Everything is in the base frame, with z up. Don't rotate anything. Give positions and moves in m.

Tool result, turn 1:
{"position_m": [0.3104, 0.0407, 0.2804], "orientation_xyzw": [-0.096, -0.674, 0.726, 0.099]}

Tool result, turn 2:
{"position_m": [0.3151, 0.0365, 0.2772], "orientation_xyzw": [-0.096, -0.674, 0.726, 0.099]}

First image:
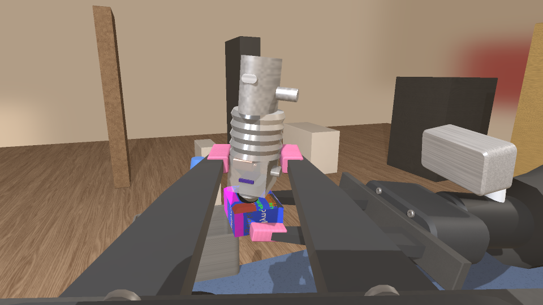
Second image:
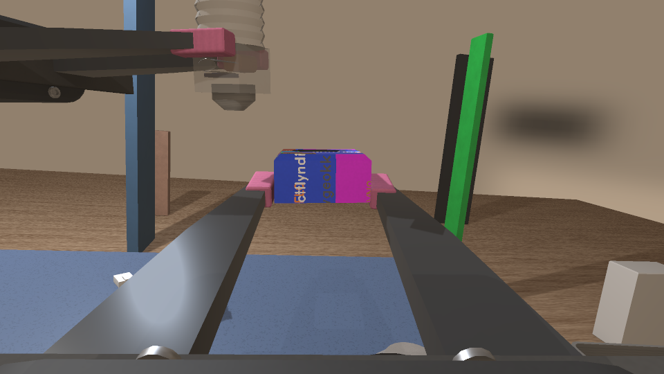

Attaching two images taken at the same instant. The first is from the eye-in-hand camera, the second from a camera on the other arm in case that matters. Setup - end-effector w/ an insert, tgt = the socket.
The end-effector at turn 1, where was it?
[0.3104, 0.0407, 0.2804]
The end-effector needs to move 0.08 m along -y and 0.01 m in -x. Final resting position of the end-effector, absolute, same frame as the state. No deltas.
[0.3051, -0.0435, 0.2772]
